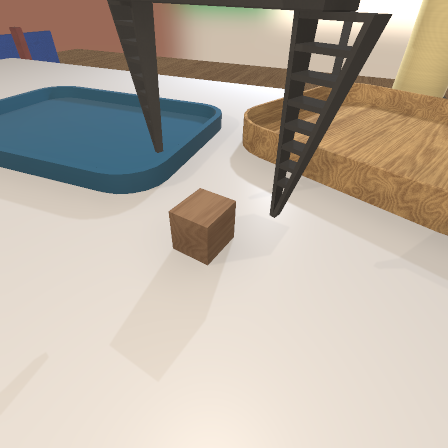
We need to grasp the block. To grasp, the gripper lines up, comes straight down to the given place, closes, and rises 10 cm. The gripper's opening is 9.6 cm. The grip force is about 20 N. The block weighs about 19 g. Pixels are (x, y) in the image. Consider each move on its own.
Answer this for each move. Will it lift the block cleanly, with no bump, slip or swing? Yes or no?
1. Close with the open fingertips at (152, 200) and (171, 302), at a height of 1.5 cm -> No
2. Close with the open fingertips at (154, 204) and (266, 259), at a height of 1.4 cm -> Yes
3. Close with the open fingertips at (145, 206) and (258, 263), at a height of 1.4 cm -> Yes
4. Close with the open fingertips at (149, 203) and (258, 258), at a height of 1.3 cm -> Yes
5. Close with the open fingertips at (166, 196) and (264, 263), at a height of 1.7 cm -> Yes
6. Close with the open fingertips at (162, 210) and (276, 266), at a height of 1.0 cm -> Yes
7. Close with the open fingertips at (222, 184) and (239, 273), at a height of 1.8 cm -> No
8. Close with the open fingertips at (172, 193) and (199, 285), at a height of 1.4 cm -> No
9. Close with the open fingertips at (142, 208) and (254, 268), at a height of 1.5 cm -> Yes
